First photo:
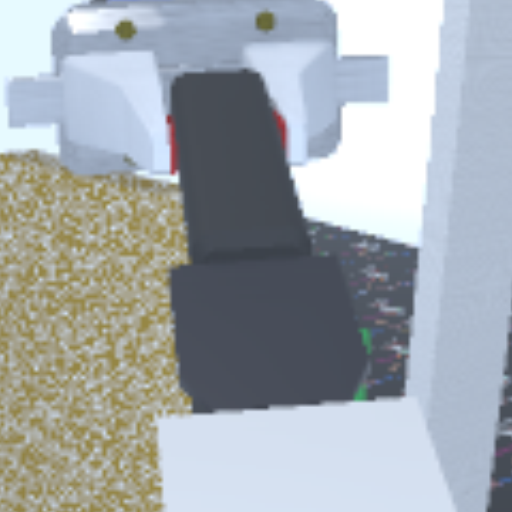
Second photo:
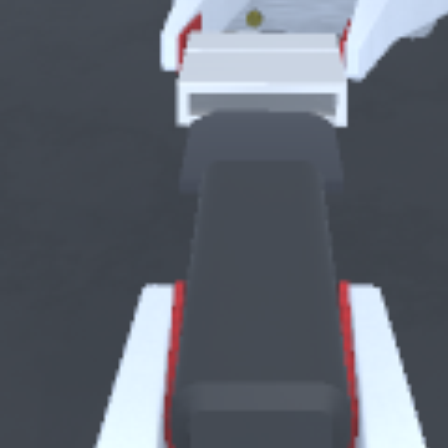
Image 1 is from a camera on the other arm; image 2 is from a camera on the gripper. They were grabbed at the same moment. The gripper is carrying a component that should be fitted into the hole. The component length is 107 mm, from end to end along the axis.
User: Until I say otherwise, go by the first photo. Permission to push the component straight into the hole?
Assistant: Yes. It's lined up and straight, so push it straight in.

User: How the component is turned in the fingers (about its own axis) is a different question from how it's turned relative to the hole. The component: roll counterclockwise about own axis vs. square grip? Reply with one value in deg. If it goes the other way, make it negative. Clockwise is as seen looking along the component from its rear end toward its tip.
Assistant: 0
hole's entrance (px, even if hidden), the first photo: (287, 433)
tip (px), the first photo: (282, 409)
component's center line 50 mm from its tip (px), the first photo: (244, 226)
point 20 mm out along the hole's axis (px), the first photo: (269, 346)
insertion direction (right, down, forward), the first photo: [0.15, 0.56, -0.82]
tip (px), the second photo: (262, 113)
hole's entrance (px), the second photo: (262, 105)
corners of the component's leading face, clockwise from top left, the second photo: (215, 110), (308, 111), (308, 116), (215, 115)
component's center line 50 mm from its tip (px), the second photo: (261, 218)
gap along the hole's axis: 5.1 mm
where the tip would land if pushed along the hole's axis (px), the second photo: (262, 105)
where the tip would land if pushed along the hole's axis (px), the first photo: (287, 433)
